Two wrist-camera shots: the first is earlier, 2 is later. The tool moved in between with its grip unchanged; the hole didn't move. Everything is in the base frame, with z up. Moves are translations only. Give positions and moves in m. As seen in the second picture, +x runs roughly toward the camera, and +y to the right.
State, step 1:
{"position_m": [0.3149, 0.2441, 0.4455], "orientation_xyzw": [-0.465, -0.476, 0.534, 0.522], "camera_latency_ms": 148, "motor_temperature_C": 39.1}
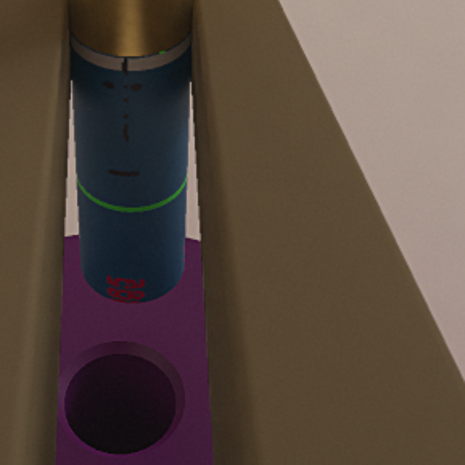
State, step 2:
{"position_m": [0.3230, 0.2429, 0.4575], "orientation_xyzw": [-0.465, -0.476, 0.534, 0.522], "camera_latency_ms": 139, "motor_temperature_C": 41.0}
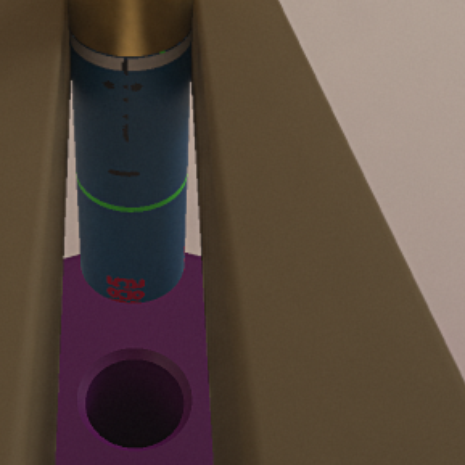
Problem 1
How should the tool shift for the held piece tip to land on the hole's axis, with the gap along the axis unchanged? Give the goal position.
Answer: [0.3232, 0.2430, 0.4575]
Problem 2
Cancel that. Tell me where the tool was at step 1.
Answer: [0.3149, 0.2441, 0.4455]
